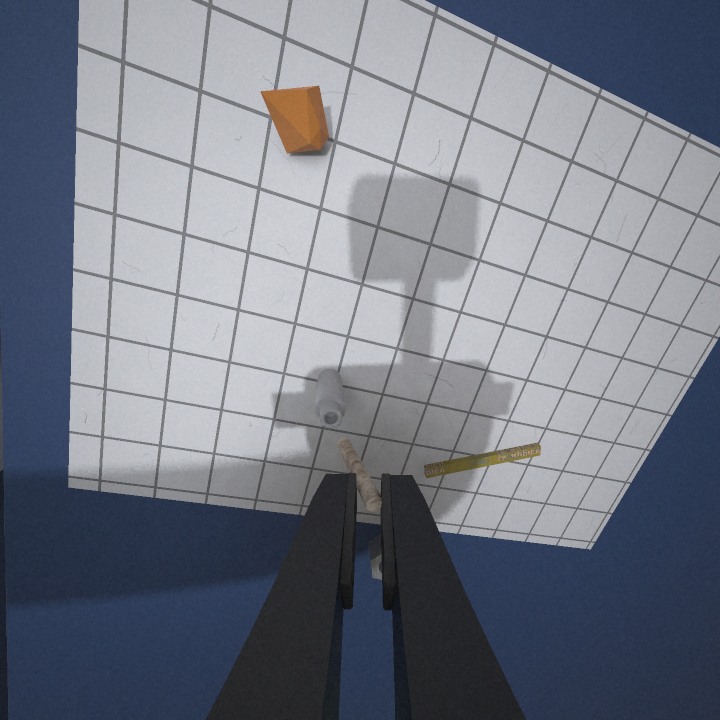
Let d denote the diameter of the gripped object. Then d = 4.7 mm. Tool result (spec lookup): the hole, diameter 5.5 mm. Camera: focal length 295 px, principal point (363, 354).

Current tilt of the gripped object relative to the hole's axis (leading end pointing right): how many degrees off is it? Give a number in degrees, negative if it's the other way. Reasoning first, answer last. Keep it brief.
Leading end at (343, 442)
20 mm back along its center line: (362, 480)
If it were straight, that would be at (347, 483)
The difference has a component of 15.4 px right
At about 3.52 px/mm, that's 15.4 / 3.52 = 4.4 mm
Its rear end leans asin(4.4 / 20) = 13° that way, so its leading end points left
=> -13

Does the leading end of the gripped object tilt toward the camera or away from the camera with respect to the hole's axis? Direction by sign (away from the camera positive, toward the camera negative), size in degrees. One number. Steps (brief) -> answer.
Leading end at (343, 442)
20 mm back along its center line: (362, 480)
If it were straight, that would be at (347, 483)
The difference has a component of 0.3 px toward the camera
At about 2.91 px/mm, that's 0.3 / 2.91 = 0.1 mm
Its rear end leans asin(0.1 / 20) = 0° that way
=> 0

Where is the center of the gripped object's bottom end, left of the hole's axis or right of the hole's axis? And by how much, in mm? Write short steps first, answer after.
Leading end at (343, 442), hole at (331, 419)
Gap along the axis ≈ 18.2 mm
Pushed straight in, it lands at (340, 416)
Its miss has a component of 9.6 px right
Scale that way ≈ 2.48 px/mm
Offset = 9.6 / 2.48 = 3.9 mm
=> right, 3.9 mm

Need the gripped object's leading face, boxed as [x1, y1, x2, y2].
[337, 437, 348, 447]

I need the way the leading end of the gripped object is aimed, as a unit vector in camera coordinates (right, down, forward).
[-0.34, -0.27, 0.90]
